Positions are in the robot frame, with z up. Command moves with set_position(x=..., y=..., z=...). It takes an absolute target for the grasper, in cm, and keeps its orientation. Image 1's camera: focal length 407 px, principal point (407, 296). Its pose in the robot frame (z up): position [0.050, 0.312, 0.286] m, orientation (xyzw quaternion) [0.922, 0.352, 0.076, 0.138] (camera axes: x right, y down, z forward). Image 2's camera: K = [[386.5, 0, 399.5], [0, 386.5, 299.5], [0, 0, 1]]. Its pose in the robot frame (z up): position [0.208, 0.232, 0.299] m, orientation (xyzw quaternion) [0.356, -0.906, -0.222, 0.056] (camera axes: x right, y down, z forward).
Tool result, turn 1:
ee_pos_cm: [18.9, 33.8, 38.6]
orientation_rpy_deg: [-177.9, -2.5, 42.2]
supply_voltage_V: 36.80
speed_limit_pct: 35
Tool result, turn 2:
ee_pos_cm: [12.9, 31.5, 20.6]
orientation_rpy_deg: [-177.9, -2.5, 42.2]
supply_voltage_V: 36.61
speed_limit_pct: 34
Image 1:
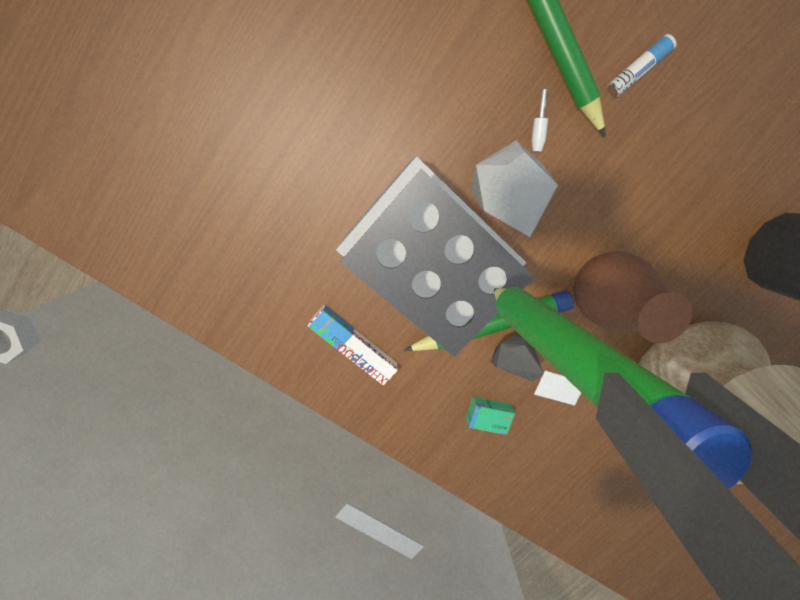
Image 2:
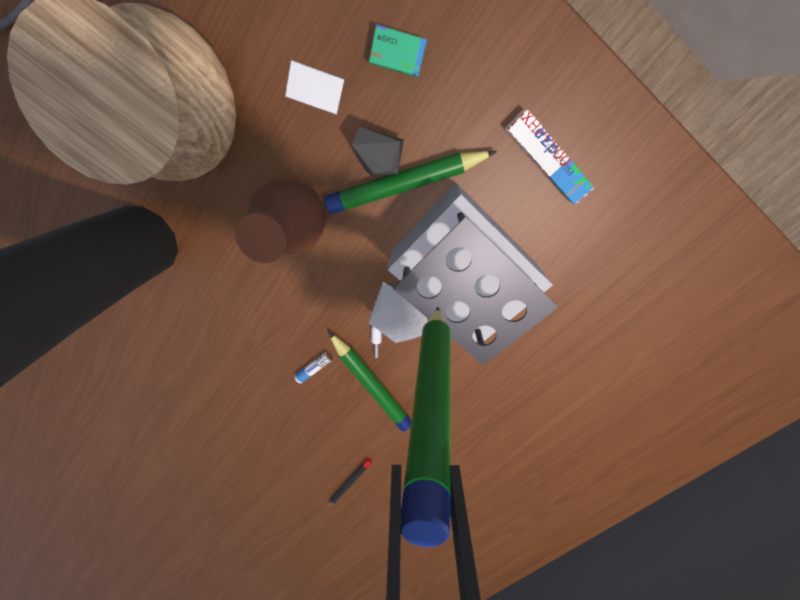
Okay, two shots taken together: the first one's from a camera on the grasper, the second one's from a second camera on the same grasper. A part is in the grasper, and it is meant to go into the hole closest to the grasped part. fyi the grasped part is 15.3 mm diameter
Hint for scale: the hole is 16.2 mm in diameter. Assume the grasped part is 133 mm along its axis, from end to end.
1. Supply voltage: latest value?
36.61 V
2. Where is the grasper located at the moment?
[12.9, 31.5, 20.6]
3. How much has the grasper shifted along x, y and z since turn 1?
[-6.0, -2.3, -18.0]
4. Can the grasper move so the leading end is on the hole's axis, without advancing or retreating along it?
set_position(x=13.4, y=31.7, z=20.6)
